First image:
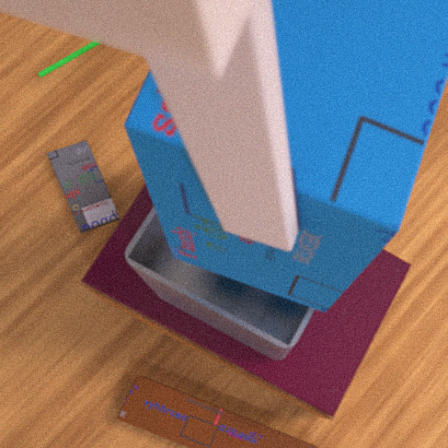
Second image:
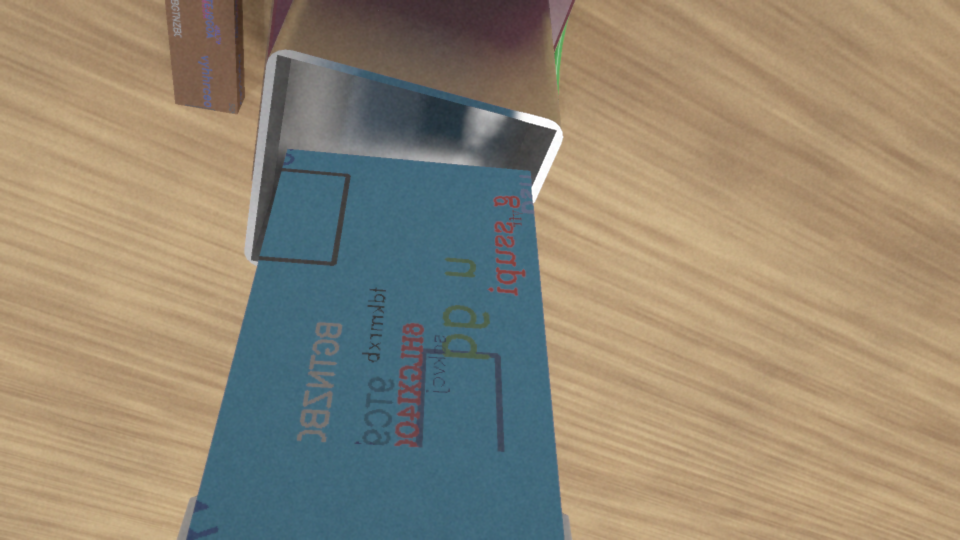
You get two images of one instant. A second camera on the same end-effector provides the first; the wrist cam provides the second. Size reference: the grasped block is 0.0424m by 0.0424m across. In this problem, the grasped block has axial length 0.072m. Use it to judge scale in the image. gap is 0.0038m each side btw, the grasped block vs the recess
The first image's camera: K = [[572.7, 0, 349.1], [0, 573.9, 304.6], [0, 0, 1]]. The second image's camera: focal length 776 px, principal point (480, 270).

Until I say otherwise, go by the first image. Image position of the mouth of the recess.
(254, 226)

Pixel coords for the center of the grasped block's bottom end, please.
(277, 215)

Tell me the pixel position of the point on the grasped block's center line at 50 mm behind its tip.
(296, 128)

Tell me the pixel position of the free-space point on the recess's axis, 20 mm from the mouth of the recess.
(254, 203)

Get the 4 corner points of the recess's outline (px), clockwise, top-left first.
(221, 112), (370, 198), (288, 345), (127, 257)

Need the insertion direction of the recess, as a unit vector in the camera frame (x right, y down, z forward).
[-0.16, 0.16, 0.97]

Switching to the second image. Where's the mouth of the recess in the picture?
(391, 200)

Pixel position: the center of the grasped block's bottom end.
(404, 244)

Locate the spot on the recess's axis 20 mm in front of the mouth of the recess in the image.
(380, 272)

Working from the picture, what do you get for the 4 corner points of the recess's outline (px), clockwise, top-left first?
(277, 54), (557, 129), (478, 309), (250, 260)

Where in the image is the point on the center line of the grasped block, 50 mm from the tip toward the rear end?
(386, 477)

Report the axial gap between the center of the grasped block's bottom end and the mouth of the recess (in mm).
6.4 mm

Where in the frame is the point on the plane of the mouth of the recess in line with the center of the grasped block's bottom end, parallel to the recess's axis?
(407, 222)

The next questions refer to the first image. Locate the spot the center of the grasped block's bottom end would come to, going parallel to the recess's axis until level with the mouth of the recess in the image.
(276, 222)

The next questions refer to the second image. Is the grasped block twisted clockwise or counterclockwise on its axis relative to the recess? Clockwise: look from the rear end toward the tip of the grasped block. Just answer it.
Counterclockwise

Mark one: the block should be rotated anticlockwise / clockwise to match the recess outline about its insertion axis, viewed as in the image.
clockwise

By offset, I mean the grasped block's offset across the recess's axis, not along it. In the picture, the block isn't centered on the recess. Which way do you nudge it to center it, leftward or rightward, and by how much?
Leftward, 3.6 mm

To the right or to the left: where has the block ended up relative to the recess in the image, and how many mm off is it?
To the right, 3.6 mm

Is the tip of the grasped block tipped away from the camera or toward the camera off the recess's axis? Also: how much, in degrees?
Toward, 1°

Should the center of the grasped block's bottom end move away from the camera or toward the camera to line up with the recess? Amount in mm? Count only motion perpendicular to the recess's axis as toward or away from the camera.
Toward, 5.2 mm

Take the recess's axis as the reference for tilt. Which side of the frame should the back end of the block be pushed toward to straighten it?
Left
